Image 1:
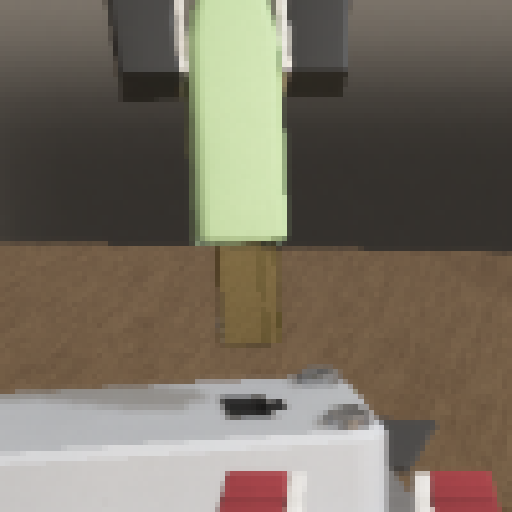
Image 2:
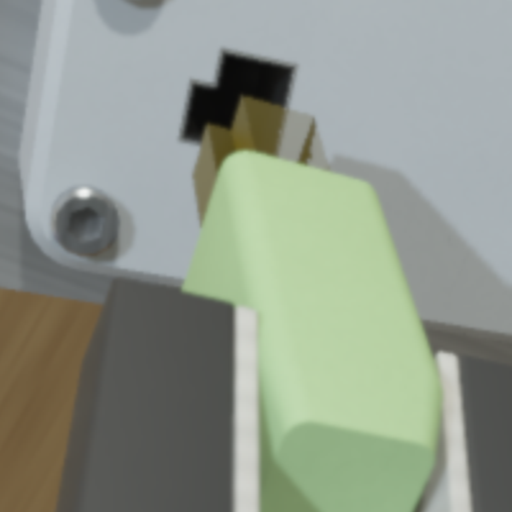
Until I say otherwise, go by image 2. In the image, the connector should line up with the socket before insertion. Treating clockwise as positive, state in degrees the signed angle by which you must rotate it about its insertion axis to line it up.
-3°
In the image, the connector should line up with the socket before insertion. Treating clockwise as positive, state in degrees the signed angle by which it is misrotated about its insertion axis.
+3°
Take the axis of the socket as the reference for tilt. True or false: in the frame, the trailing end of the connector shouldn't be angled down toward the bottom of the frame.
True
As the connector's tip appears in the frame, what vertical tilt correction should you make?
Tip tilted down
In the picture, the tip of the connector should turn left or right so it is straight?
left
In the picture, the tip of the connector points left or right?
right
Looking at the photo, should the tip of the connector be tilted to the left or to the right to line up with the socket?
To the left.
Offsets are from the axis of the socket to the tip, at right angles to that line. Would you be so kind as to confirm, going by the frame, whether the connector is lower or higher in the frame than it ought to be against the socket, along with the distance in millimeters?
Lower, 1.4 mm
